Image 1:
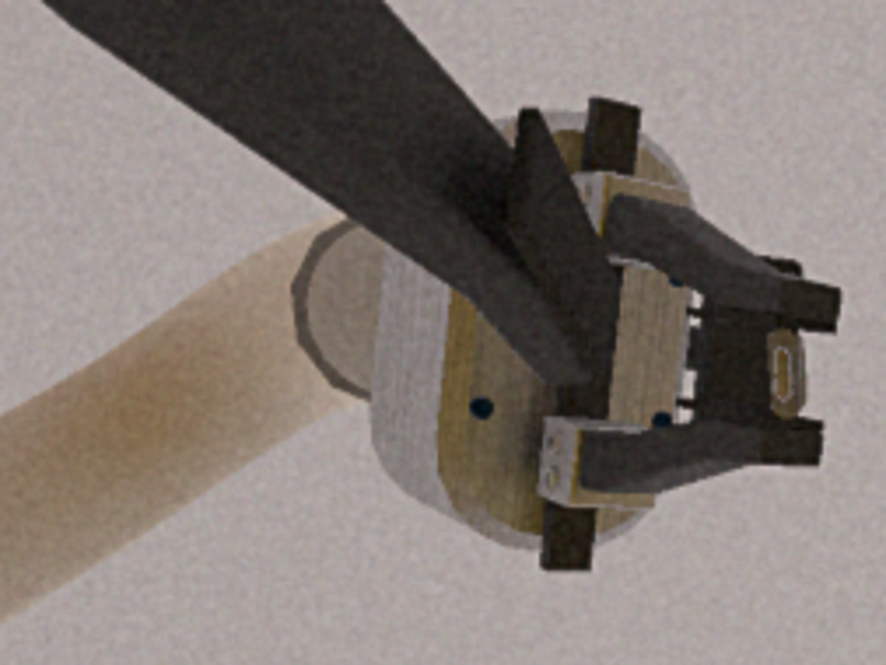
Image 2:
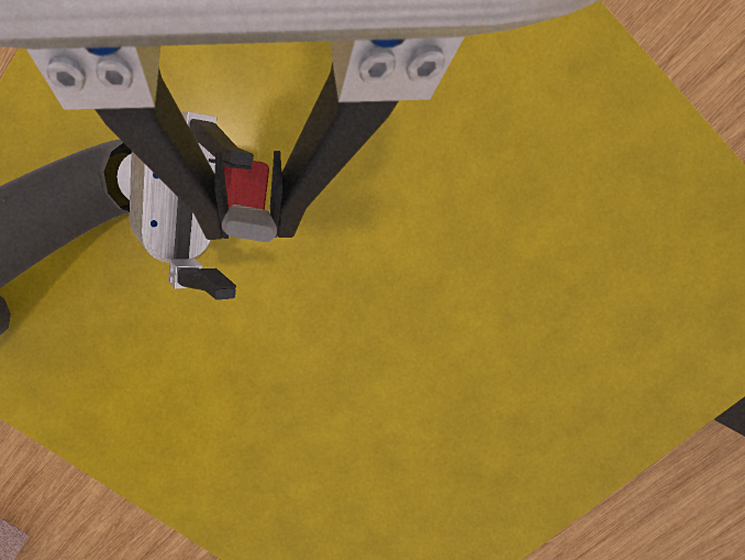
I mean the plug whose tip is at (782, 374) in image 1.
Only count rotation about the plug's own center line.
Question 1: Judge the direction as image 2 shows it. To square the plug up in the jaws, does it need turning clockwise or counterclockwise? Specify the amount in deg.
counterclockwise, 11.3 degrees
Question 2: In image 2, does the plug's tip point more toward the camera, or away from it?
away
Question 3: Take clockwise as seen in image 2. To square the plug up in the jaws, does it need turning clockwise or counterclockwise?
counterclockwise
